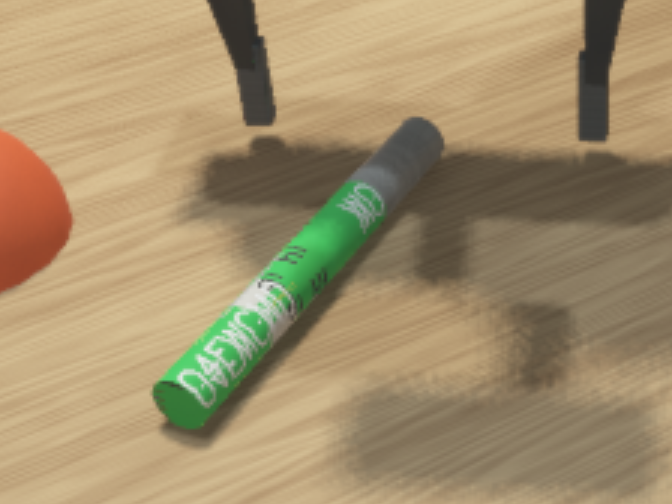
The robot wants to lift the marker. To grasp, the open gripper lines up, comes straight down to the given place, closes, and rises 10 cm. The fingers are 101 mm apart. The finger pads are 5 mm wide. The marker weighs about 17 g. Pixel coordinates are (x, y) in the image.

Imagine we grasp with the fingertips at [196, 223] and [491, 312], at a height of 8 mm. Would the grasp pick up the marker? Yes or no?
Yes
